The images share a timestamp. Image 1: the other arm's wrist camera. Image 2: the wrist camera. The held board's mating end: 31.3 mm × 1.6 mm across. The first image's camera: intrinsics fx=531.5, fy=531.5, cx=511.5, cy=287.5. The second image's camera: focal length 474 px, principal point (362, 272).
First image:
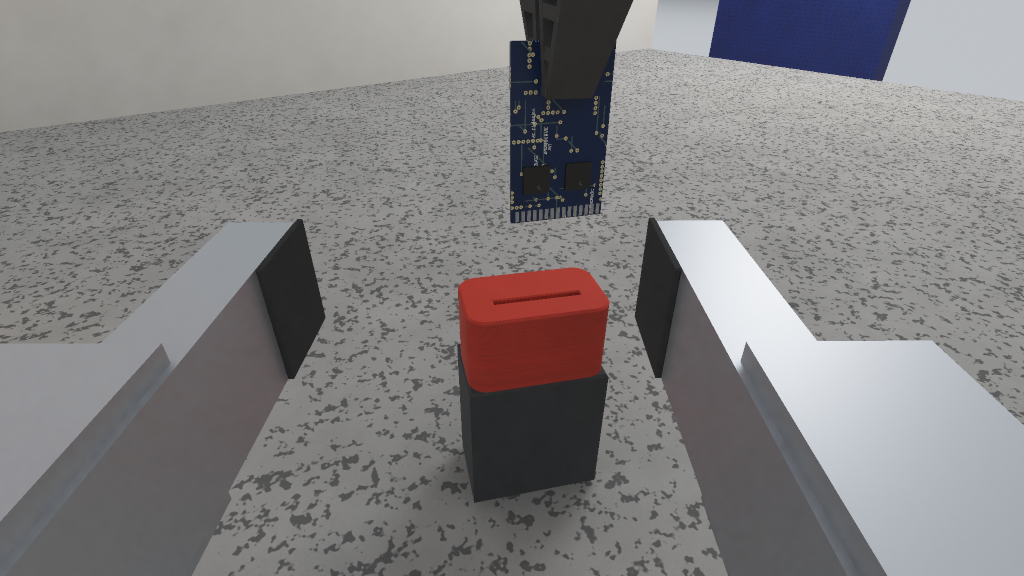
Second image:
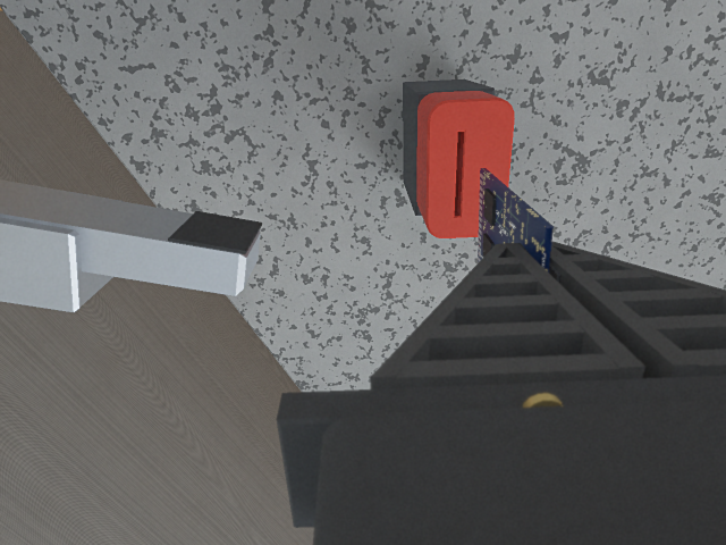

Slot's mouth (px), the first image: (537, 297)
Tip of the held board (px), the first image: (555, 218)
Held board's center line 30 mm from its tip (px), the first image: (560, 127)
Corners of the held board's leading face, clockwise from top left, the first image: (509, 222), (598, 212), (600, 214), (511, 224)
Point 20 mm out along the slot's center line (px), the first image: (539, 247)
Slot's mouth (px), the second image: (459, 175)
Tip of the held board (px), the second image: (481, 216)
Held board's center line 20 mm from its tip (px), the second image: (498, 238)
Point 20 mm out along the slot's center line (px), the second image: (471, 190)
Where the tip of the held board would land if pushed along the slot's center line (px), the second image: (462, 190)
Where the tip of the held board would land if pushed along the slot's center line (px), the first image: (551, 293)
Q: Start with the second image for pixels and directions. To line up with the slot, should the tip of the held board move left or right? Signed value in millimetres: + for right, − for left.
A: -1.6
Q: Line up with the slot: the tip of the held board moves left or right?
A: Left
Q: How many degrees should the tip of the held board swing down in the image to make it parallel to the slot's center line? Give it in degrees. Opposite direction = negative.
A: 0
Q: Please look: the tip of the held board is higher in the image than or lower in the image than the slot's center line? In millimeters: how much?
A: Lower, 5.7 mm
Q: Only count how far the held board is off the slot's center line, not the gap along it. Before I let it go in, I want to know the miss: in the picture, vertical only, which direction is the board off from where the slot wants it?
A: Down
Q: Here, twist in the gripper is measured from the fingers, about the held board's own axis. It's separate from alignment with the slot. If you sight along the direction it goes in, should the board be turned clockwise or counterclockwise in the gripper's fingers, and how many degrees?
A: Clockwise, 2 degrees
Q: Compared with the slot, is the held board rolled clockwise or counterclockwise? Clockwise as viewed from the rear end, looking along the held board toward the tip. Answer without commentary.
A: Counterclockwise
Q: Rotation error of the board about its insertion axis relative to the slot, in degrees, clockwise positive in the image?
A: -2
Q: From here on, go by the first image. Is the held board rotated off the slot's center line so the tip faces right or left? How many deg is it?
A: Right, 1°
